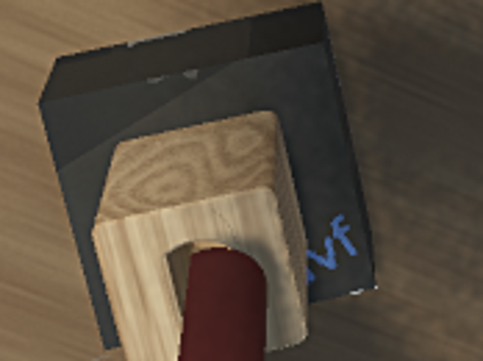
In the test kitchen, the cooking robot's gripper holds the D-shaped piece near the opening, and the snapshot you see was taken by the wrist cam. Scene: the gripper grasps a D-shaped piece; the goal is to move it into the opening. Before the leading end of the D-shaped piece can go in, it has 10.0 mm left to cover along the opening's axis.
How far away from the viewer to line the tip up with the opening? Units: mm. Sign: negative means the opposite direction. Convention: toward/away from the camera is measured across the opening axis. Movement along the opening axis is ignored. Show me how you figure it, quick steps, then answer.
Tip at (217, 290), opening at (201, 286)
Gap along the axis ≈ 10.0 mm
Pushed straight in, it lands at (222, 239)
Its miss has a component of 48.8 px toward the viewer
Scale that way ≈ 7.14 px/mm
Offset = 48.8 / 7.14 = 6.8 mm
So: 6.8
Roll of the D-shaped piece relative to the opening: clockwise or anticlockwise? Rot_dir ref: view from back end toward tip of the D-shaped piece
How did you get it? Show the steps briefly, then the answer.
Across its tip, its midline runs from (177, 290) to (256, 291)
Matched to the opening, that would run from (178, 299) to (256, 281)
So it's rolled about 16° clockwise
So: clockwise
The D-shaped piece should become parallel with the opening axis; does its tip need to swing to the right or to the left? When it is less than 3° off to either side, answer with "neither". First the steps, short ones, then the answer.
Tip at (217, 290)
10 mm back along its center line: (211, 352)
If it were straight, that would be at (211, 349)
The difference has a component of 1.0 px to the right
At about 9.14 px/mm, that's 1.0 / 9.14 = 0.1 mm
Its back end leans asin(0.1 / 10) = 1° that way, so its tip points to the left
So: neither
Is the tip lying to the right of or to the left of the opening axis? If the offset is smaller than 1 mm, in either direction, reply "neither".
right
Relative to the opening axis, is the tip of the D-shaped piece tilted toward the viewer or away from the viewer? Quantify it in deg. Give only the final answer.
toward, 2°
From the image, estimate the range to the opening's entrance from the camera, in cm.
18.1 cm
